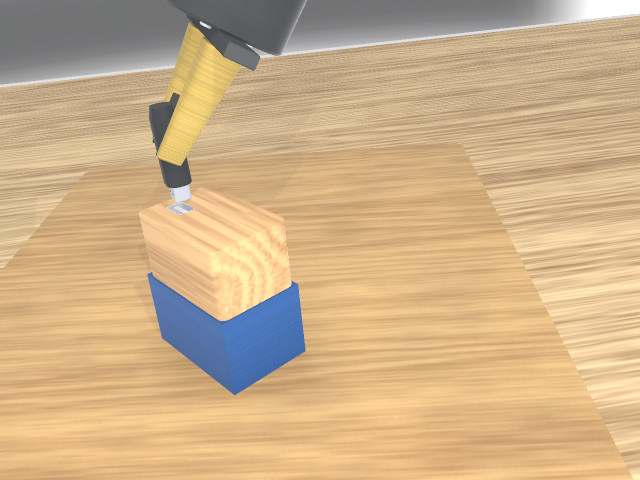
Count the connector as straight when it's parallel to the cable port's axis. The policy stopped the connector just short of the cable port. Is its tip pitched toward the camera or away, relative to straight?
Its tip is pitched toward the camera.

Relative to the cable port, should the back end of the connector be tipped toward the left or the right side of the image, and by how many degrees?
Toward the right side, 2 degrees

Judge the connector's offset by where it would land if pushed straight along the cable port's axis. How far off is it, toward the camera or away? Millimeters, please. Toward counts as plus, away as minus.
+4.0 mm

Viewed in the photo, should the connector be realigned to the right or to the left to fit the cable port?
Left

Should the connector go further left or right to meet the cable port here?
left

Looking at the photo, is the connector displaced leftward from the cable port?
No
